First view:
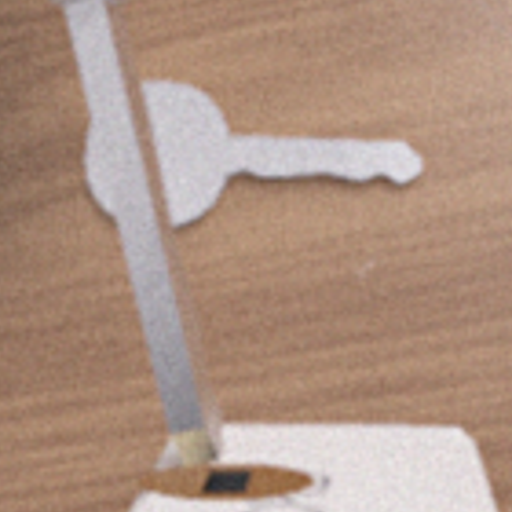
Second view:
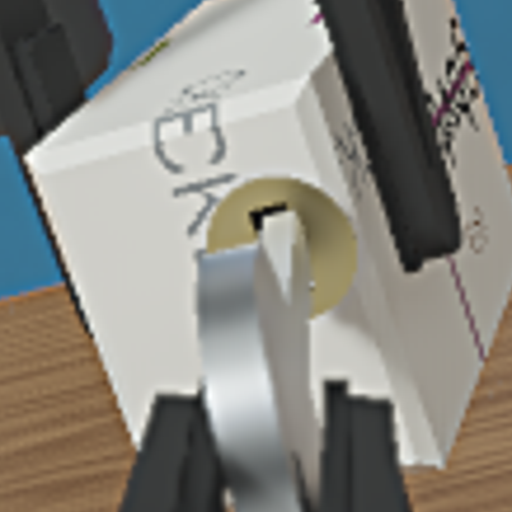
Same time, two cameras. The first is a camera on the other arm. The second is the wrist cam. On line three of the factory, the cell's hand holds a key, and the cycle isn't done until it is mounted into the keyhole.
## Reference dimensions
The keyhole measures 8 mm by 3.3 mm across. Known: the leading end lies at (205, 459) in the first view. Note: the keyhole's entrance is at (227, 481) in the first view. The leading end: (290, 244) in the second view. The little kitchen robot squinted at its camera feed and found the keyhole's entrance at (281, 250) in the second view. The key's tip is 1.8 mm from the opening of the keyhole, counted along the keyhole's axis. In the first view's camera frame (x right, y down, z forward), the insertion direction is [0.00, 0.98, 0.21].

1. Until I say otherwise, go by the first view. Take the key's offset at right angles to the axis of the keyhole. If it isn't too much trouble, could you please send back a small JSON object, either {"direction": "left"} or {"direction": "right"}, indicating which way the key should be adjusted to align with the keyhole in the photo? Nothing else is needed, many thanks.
{"direction": "right"}
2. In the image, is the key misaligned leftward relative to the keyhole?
Yes
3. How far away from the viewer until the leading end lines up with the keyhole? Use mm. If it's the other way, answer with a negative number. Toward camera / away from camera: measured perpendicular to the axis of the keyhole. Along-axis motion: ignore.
0.6
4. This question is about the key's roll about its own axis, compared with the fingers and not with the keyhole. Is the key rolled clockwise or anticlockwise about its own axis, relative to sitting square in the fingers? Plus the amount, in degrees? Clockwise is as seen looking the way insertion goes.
anticlockwise, 15 degrees
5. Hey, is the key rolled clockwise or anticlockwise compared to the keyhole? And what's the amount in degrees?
clockwise, 4 degrees
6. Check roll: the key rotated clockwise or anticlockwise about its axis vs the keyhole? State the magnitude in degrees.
clockwise, 4 degrees
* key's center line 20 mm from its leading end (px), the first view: (141, 194)
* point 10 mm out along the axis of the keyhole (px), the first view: (226, 349)
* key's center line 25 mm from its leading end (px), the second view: (283, 340)
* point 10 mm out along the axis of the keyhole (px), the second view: (252, 291)
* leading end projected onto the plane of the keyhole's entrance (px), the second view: (295, 237)
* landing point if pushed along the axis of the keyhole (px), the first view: (205, 483)
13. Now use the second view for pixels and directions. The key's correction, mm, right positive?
-1.2 mm
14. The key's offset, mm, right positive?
1.2 mm
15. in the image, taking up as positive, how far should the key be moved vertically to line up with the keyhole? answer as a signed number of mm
-1.2 mm
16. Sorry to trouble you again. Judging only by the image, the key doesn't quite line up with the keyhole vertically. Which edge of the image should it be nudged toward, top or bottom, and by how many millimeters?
Bottom, 1.2 mm
